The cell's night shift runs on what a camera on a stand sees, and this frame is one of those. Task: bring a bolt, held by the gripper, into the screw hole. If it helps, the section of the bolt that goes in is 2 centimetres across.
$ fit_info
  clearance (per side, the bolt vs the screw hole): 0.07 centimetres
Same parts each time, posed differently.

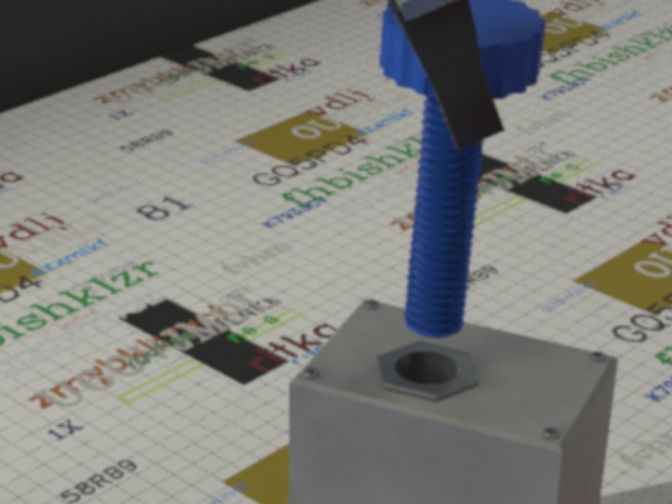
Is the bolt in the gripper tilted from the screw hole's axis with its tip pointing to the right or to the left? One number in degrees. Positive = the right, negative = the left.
-2
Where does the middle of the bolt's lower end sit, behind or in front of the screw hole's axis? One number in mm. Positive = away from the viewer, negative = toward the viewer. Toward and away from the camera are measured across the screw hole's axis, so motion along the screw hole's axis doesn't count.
+8
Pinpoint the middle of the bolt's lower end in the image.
(433, 323)
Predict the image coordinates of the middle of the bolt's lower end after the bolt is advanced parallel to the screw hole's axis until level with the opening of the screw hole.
(431, 354)

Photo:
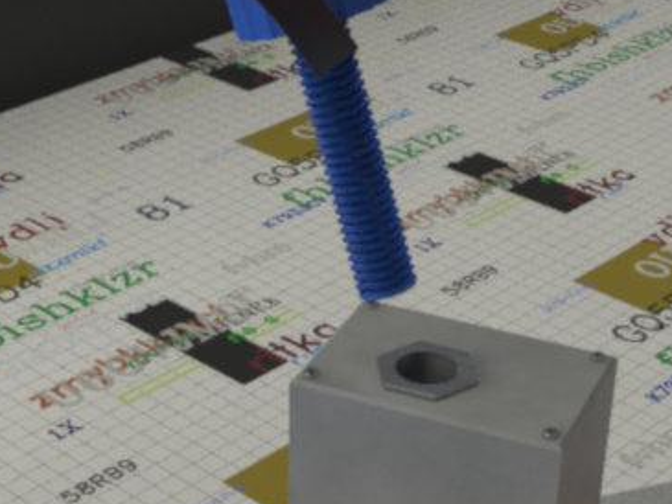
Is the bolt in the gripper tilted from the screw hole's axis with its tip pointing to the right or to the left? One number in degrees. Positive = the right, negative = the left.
+17
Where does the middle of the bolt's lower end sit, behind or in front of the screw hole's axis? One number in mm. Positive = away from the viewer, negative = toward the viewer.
-3
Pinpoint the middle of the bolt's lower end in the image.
(388, 289)
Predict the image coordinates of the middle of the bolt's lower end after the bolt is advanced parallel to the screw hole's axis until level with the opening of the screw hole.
(384, 369)

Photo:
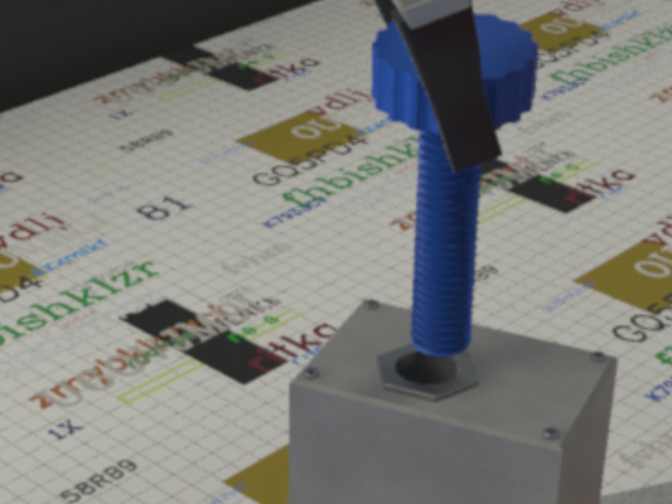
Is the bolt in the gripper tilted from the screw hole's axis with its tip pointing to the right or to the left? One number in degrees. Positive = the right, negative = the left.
+1
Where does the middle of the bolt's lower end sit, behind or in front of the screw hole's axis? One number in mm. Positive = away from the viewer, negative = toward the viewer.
+4
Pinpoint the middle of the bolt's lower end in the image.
(440, 341)
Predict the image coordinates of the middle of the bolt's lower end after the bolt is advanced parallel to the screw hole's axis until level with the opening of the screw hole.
(439, 362)

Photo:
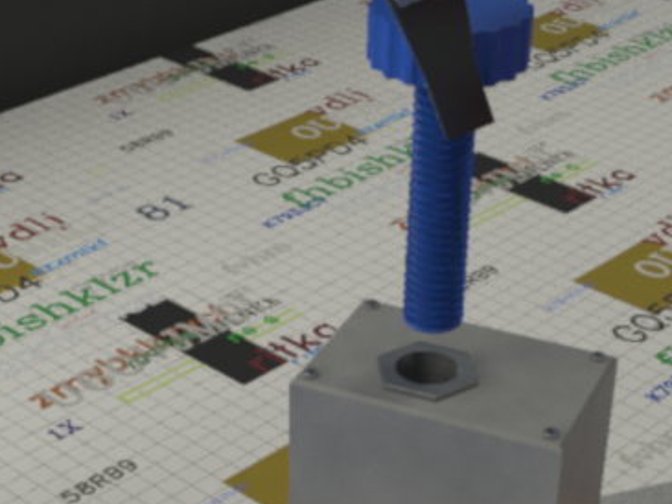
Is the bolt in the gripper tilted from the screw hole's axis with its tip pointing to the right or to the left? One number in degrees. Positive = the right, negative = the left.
0
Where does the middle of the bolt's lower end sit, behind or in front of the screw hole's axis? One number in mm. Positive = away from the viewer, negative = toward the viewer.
+2
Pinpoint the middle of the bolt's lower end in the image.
(432, 319)
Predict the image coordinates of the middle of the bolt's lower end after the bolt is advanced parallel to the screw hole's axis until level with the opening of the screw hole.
(430, 365)

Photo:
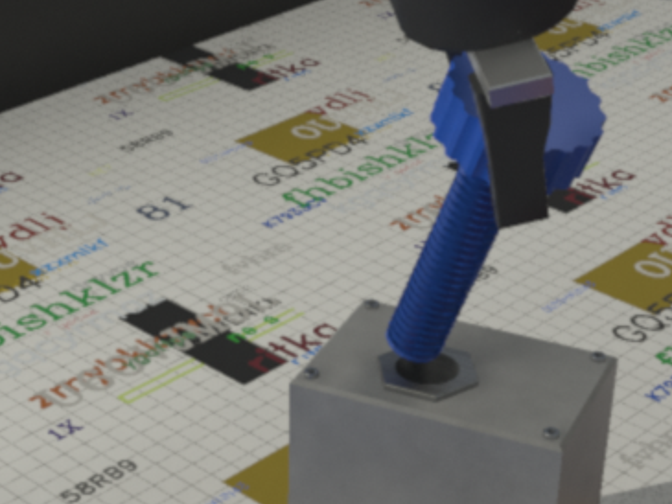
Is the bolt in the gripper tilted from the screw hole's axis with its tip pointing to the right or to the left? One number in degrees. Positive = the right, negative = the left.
-16
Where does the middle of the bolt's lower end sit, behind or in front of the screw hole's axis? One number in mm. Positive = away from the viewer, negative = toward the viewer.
+8
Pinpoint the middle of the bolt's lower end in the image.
(413, 341)
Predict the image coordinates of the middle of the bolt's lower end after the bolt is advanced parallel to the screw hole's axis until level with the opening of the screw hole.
(412, 354)
